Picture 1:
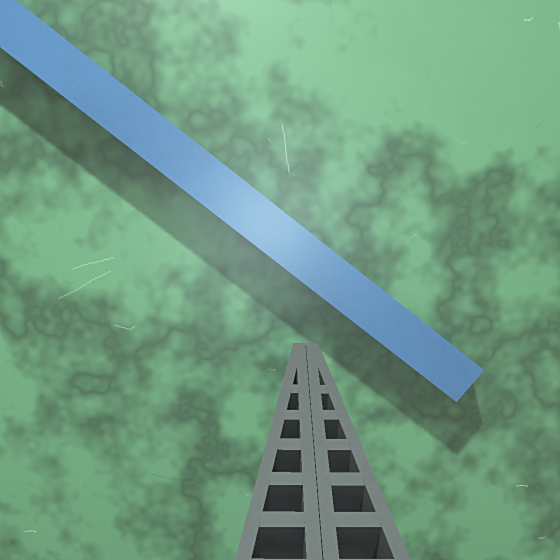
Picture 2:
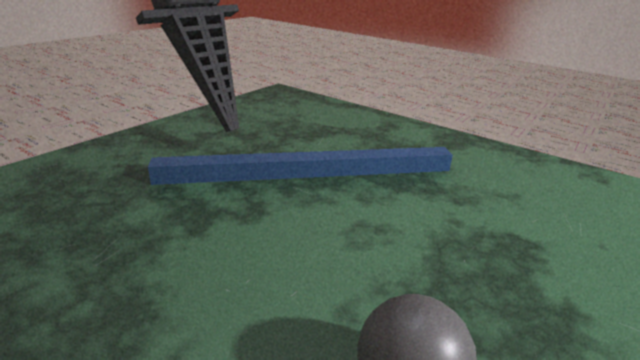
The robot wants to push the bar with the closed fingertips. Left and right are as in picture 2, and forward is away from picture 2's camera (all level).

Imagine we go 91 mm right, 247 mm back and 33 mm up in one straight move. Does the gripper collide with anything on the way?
No.
